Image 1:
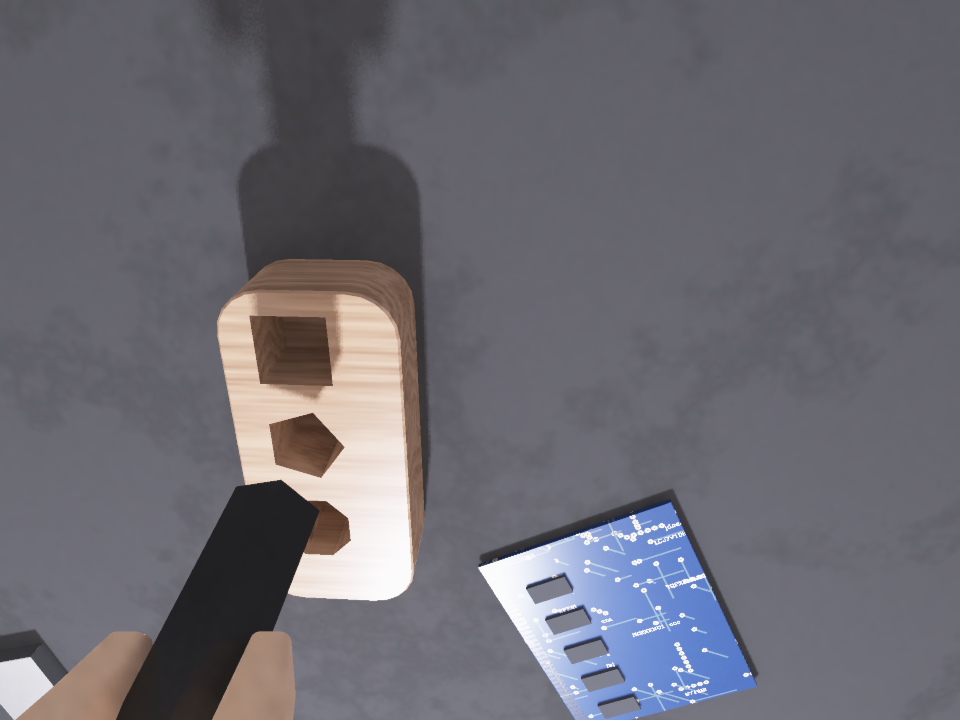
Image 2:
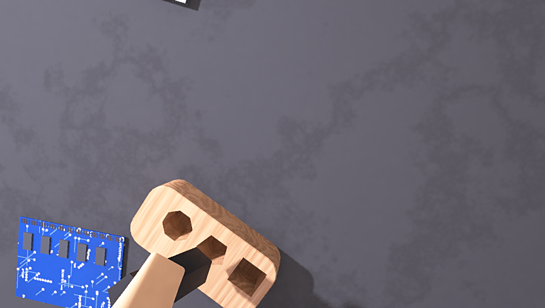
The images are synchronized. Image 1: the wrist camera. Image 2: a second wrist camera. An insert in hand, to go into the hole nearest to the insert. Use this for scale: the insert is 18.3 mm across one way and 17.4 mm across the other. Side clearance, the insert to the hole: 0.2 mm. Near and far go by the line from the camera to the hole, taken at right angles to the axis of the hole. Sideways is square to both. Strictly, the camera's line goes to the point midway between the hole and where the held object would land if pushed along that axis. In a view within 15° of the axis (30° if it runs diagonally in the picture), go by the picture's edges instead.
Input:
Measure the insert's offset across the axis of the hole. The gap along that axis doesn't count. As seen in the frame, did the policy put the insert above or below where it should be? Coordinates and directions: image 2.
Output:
Above
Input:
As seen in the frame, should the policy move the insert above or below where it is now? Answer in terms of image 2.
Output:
Below
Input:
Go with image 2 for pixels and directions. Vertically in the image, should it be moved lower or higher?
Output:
Lower
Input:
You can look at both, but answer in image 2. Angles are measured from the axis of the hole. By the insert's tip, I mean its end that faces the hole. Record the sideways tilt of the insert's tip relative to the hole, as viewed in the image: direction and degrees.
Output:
Right, 8.2°
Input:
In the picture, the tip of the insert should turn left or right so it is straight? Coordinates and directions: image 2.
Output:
left
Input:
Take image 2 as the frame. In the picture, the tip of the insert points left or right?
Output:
right
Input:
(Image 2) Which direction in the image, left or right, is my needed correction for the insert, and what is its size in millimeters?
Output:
Right, 1 mm
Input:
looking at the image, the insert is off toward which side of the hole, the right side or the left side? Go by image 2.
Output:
the left side
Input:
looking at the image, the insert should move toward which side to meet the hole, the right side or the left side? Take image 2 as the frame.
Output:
the right side
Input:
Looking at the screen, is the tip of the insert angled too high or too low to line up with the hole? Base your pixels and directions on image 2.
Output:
Too low
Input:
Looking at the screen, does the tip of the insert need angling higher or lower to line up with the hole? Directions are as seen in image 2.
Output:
Higher
